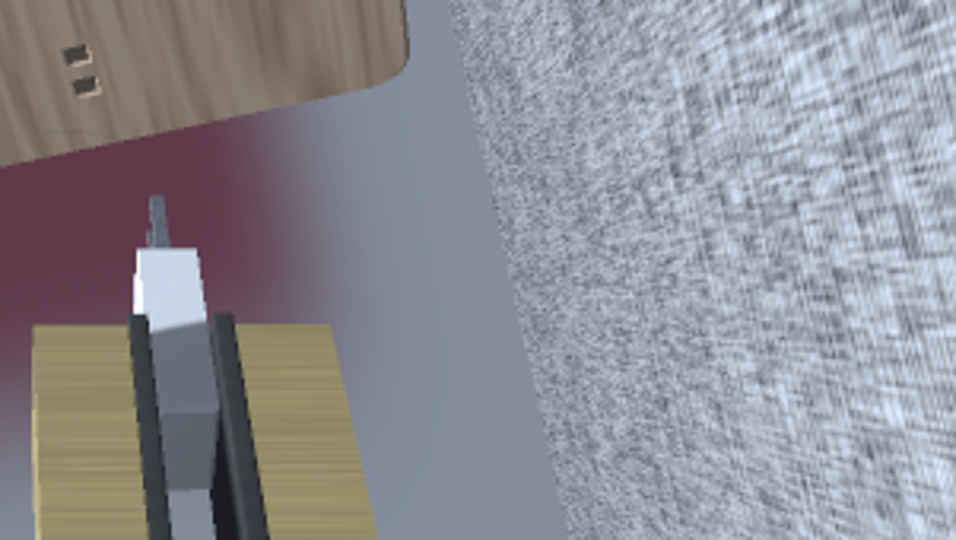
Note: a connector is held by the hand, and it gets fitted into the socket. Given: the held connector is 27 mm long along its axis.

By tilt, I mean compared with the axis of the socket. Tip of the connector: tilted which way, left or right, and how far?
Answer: 1.8° to the right
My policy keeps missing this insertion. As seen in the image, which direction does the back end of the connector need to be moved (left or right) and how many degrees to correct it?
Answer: Right, 1.8 degrees
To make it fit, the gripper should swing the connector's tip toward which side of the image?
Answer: Left
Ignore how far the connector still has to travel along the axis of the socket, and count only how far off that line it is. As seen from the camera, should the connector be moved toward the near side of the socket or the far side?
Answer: near
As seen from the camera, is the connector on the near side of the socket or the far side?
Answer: far
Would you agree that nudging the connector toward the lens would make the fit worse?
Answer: No
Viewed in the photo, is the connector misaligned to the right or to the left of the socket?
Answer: Right
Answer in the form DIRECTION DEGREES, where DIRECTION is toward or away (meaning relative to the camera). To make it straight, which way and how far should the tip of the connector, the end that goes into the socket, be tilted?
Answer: toward 11.5
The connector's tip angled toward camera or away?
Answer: away
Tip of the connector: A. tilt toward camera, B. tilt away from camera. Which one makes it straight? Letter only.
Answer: A
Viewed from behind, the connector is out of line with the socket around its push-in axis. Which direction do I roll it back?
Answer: Counterclockwise
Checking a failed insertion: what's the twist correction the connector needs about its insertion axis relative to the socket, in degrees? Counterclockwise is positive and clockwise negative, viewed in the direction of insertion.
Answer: 13.5°
